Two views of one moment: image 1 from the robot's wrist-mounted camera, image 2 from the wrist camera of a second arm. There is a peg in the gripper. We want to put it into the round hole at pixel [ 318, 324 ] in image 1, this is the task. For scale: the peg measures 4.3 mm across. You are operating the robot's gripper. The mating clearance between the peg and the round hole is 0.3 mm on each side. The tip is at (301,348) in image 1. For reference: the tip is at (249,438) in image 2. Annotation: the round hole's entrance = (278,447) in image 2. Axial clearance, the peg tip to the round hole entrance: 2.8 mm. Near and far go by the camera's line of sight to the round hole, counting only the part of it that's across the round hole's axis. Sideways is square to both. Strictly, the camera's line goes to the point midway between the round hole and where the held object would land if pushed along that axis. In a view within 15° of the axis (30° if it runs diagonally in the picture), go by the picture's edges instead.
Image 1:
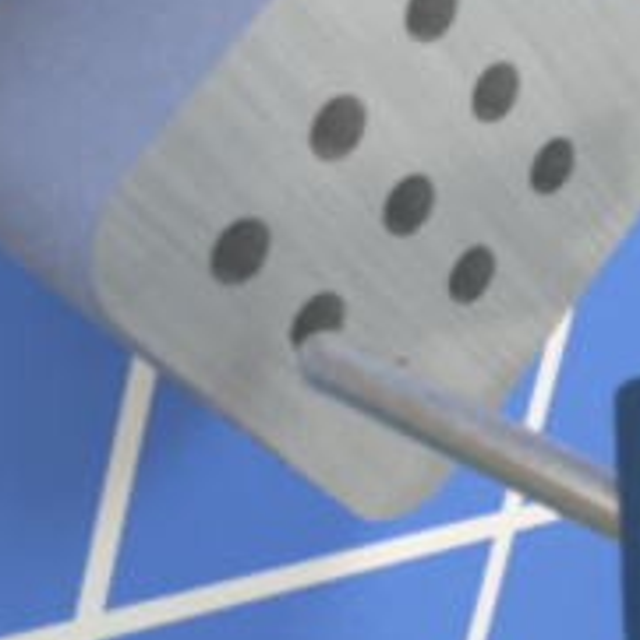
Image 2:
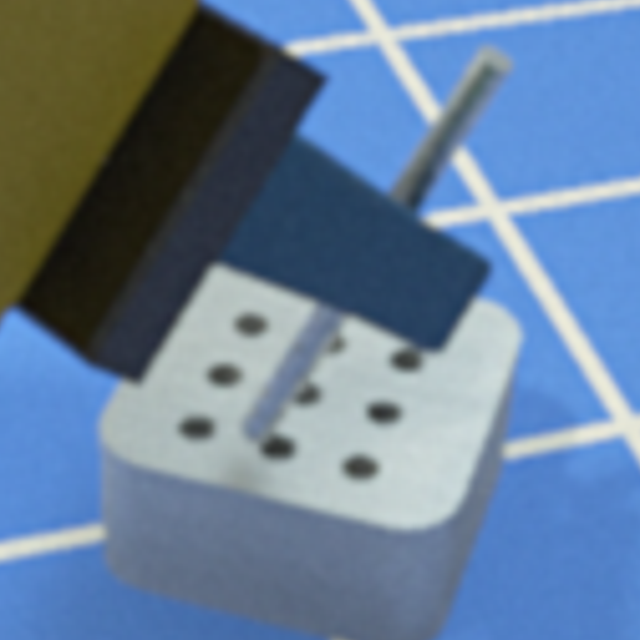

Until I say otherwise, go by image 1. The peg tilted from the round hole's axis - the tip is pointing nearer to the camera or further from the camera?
Nearer

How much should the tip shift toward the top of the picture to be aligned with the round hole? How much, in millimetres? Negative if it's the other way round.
2.0

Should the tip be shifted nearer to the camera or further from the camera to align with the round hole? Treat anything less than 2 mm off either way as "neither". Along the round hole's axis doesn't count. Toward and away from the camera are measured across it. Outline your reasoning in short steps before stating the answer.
Image 1: tip at (301,348), round hole at (318,324)
Image 2: tip at (249,438), round hole at (278,447)
Let g be the gap along the axis, d the offset away from image 1's camera, and s the offset downward in image 1
s ≈ 2.0 mm
In image 1 it looks -0.1 mm out along the axis: 0.75 g + 0.66 d - 0.01 s = -0.1
In image 2 it looks -3.5 mm across the axis (right is positive): 0.99 d - 0.17 s = -3.5
Solving: g = 2.7 mm, d = -3.2 mm
Final answer: Further

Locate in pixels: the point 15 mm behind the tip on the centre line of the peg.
(493,445)

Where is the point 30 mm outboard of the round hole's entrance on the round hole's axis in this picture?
(630,520)

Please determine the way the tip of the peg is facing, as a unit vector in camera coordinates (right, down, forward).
[-0.89, -0.40, 0.24]

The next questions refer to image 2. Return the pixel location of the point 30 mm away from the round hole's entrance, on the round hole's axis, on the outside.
(286,261)

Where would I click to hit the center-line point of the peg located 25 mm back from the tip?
(341,296)

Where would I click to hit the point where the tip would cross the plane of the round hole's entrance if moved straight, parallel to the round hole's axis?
(249,454)

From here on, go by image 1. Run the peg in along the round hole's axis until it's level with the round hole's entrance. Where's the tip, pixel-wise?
(276,331)

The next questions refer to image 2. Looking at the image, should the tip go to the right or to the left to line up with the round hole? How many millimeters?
3.6 mm right
